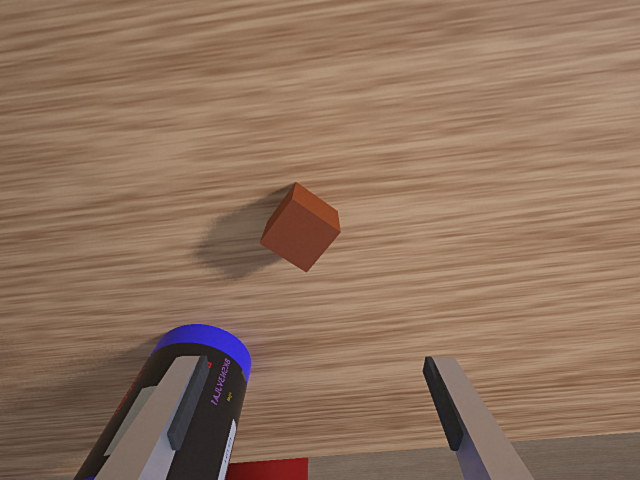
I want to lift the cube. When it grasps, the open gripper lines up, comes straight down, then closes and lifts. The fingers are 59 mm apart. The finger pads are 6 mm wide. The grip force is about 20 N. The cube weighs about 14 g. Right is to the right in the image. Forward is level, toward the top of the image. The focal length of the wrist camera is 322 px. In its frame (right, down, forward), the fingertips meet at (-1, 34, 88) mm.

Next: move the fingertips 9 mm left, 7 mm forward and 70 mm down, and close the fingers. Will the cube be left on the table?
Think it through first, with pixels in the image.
Open fingertips: (233, 233) and (362, 234)
Their height above the table: 15 mm
Way in: clear.
The fingers overlap it by 10 mm from their tips.
Width at the pads: 32 mm
Once gripped, the pads press on it about 10° from head-on.
Weight: about 14 g
Center of mass: (301, 226), 3 mm horizontally from the middle of where it's gripped
The pads can hold that.
Answer: No
